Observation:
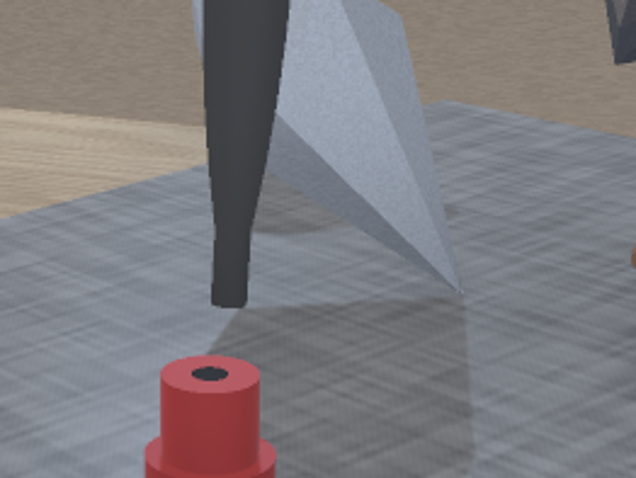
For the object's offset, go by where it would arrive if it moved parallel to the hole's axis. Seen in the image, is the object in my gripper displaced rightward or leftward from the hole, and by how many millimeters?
Rightward, 2.1 mm

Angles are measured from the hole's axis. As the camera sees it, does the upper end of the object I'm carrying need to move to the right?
No

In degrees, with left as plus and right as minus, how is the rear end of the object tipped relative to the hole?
-3°

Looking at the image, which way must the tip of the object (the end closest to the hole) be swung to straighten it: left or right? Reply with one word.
right

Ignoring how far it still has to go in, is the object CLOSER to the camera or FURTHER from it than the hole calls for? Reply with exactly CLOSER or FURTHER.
CLOSER

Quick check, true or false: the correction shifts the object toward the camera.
False

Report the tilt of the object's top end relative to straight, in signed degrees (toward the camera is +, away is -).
-7°

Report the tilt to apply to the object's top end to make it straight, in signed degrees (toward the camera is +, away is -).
+7°
